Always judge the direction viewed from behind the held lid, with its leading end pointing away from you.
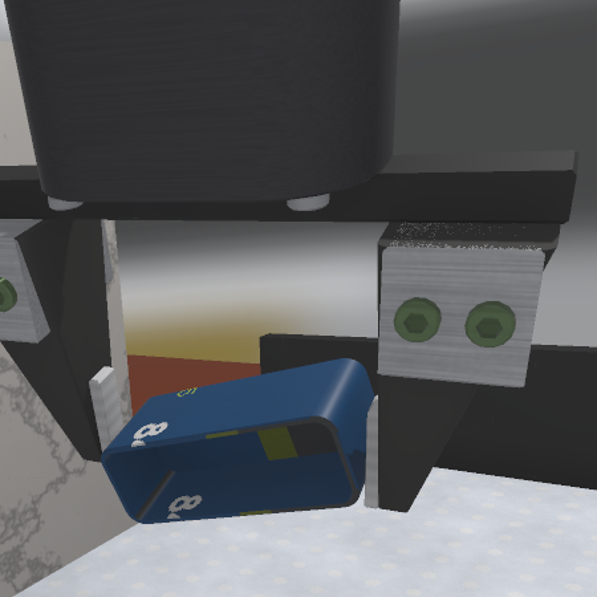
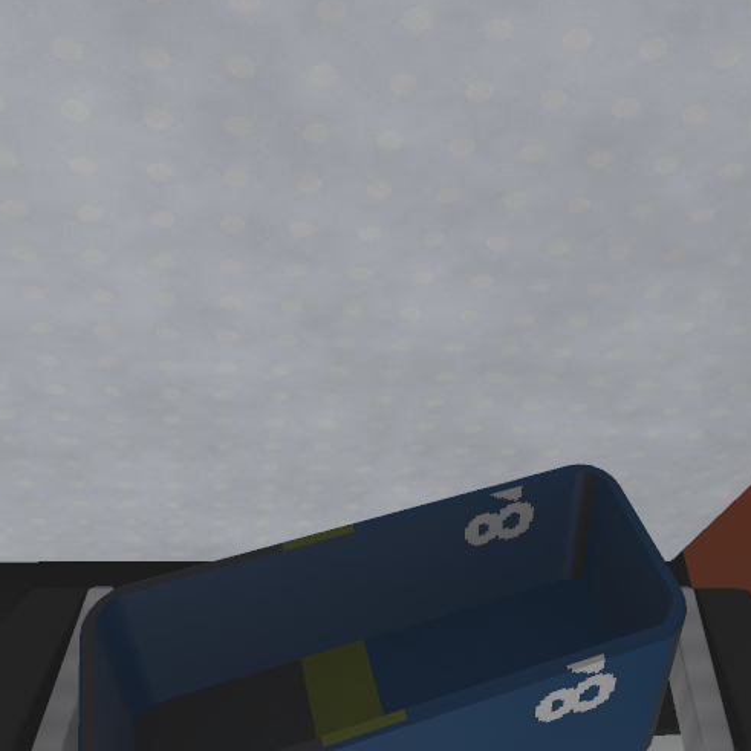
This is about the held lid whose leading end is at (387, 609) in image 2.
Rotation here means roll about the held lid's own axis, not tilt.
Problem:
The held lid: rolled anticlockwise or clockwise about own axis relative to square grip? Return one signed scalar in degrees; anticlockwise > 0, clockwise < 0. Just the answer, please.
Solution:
-18
